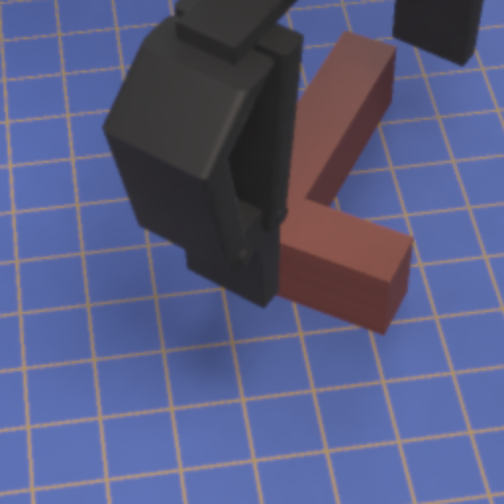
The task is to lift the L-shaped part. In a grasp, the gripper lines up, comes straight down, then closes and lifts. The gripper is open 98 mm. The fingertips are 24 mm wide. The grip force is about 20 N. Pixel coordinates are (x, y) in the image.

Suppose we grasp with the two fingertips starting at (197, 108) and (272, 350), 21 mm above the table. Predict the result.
It slips out as the fingers close.
